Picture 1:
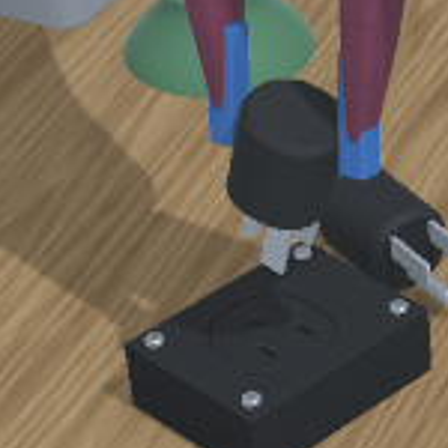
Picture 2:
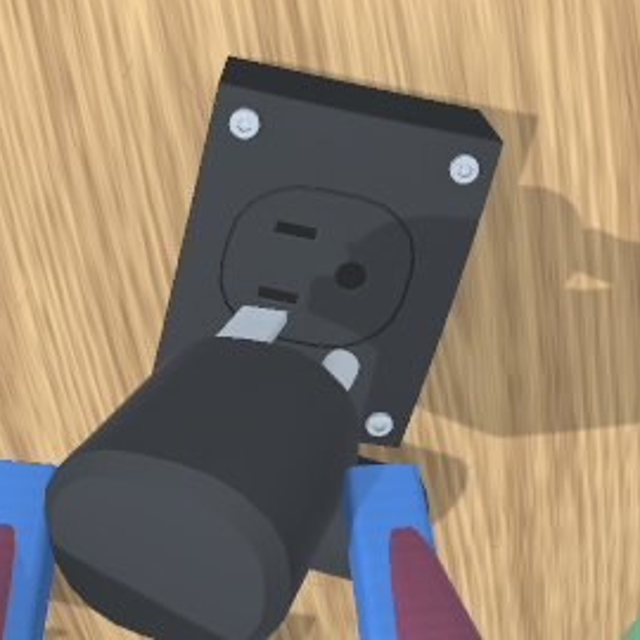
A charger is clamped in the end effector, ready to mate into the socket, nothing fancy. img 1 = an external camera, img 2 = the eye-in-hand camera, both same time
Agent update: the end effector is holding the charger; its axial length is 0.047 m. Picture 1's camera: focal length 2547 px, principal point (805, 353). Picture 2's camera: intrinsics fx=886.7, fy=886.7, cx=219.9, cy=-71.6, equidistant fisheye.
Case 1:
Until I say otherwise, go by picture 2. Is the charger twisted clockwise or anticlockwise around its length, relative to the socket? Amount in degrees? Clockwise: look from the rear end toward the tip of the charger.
Anticlockwise, 13°

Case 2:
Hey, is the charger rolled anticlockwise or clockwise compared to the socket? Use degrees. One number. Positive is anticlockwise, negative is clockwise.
13

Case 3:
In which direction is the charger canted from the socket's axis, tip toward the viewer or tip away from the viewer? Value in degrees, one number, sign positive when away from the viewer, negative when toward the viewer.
4

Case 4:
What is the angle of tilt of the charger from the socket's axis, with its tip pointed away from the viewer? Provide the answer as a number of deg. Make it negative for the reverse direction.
4

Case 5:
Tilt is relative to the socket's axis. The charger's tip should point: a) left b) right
a

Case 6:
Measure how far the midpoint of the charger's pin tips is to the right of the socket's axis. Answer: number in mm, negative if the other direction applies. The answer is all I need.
-2.7

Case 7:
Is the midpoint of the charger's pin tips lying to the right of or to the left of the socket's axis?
Left

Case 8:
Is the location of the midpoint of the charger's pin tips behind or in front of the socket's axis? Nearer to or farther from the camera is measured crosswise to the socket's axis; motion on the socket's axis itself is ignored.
In front

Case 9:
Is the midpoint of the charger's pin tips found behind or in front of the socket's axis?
In front

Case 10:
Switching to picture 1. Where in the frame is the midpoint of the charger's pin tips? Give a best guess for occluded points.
(270, 243)

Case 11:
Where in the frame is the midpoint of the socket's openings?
(272, 331)

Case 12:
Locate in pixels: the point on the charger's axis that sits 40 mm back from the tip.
(292, 132)

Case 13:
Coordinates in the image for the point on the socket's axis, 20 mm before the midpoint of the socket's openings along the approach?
(265, 269)

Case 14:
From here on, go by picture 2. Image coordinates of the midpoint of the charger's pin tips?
(301, 357)

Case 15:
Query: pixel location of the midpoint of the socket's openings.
(317, 270)

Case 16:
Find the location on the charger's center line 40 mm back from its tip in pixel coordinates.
(183, 527)

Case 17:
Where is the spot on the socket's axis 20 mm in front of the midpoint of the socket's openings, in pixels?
(319, 328)

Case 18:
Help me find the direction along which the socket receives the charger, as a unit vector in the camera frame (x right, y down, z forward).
[0.08, -0.07, 0.99]

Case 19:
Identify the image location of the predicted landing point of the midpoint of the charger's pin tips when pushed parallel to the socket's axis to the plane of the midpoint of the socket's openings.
(300, 267)

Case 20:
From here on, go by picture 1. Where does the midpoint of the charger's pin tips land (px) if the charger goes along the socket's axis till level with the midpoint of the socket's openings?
(279, 335)

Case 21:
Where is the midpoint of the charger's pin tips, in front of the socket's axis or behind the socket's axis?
In front

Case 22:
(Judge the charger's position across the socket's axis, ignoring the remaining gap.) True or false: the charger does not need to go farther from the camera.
False
